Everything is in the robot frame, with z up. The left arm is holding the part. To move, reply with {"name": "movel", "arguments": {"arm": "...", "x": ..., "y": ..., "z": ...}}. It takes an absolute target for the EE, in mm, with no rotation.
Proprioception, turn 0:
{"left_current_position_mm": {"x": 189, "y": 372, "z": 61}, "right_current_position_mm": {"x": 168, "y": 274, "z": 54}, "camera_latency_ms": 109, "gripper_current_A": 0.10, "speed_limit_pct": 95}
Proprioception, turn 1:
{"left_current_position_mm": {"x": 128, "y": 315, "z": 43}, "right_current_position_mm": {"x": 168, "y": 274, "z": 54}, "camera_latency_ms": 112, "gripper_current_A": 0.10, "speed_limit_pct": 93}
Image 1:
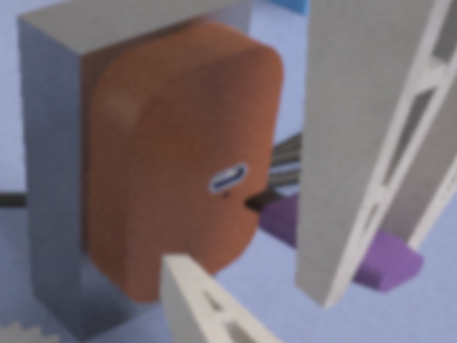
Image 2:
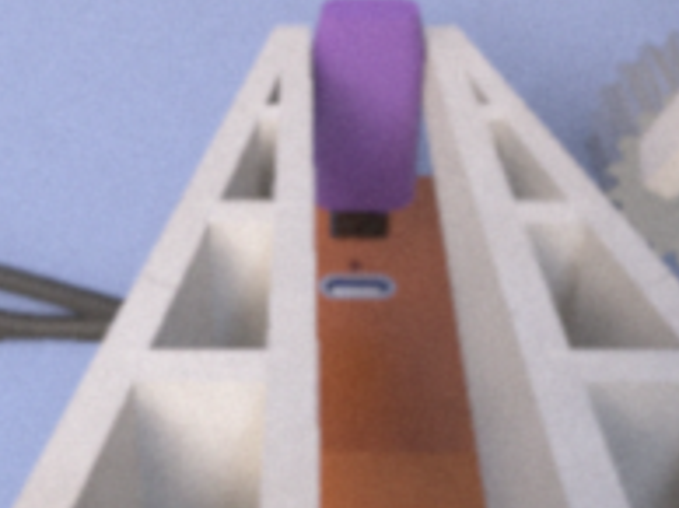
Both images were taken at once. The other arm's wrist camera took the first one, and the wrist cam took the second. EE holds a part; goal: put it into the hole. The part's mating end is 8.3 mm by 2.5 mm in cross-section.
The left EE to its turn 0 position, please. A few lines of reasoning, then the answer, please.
Now at {"x": 128, "y": 315, "z": 43}
Move by {"x": 61, "y": 57, "z": 18}
x: 128 + 61 = 189
y: 315 + 57 = 372
z: 43 + 18 = 61
Answer: {"name": "movel", "arguments": {"arm": "left", "x": 189, "y": 372, "z": 61}}
